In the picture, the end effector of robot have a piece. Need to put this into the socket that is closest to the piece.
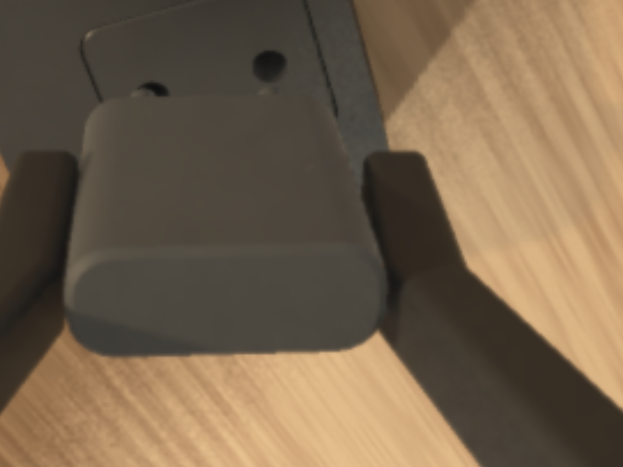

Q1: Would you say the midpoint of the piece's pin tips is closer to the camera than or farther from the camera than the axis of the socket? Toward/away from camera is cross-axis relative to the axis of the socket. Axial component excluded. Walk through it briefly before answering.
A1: Tip at (207, 100), socket at (210, 82)
Gap along the axis ≈ 7.5 mm
Pushed straight in, it lands at (207, 75)
Its miss has a component of 7.1 px closer to the camera
Scale that way ≈ 5.66 px/mm
Offset = 7.1 / 5.66 = 1.3 mm
Answer: Closer

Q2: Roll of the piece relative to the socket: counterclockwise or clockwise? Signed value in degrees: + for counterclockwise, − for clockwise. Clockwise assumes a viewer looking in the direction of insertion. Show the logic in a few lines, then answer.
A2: Across its tip, its midline runs from (129, 101) to (284, 98)
Matched to the socket, that would run from (133, 122) to (281, 77)
So it's rolled about 17° clockwise
Answer: -17

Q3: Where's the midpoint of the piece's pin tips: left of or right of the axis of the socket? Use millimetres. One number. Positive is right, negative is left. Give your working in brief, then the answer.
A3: Tip at (207, 100), socket at (210, 82)
Gap along the axis ≈ 7.5 mm
Pushed straight in, it lands at (207, 75)
Its miss has a component of 3.5 px left
Scale that way ≈ 6.48 px/mm
Offset = 3.5 / 6.48 = 0.5 mm
Answer: -0.5

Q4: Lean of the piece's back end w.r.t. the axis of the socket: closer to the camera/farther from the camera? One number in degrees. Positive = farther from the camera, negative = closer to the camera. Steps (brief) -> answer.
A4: If it were straight, the piece would be seen about 31° from end-on
It's seen about 21° from end-on
Its back end leans 31 - 21 = 10° closer to the camera, so its tip points farther from the camera
Answer: -10

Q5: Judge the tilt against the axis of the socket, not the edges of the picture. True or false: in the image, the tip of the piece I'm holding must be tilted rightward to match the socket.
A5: True

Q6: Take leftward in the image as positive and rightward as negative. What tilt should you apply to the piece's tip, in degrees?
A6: -2°

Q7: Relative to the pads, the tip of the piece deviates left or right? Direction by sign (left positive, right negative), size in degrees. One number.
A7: +3
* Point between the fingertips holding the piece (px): (220, 189)
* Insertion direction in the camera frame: [0.00, -0.57, 0.82]
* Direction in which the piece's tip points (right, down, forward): [-0.04, -0.43, 0.90]
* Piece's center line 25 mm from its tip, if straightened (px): (205, 195)
